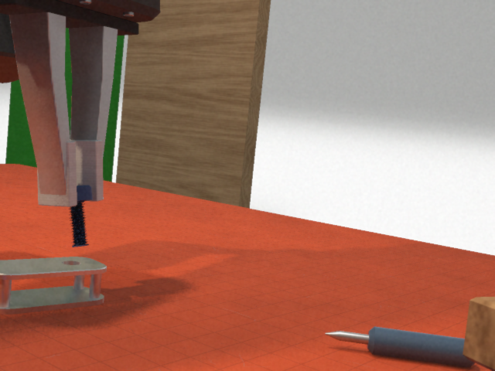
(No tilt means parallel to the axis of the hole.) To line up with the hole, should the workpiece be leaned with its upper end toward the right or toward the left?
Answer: Its upper end should be leaned toward the right.
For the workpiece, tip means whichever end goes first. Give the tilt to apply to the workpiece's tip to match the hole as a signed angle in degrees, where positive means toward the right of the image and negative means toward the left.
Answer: -10°
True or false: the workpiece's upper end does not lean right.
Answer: true
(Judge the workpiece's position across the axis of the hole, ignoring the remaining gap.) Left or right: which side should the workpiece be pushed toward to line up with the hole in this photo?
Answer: left
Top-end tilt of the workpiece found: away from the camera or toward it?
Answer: The top end is tilted 9° away from the camera.
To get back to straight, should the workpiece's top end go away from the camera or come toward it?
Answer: Toward
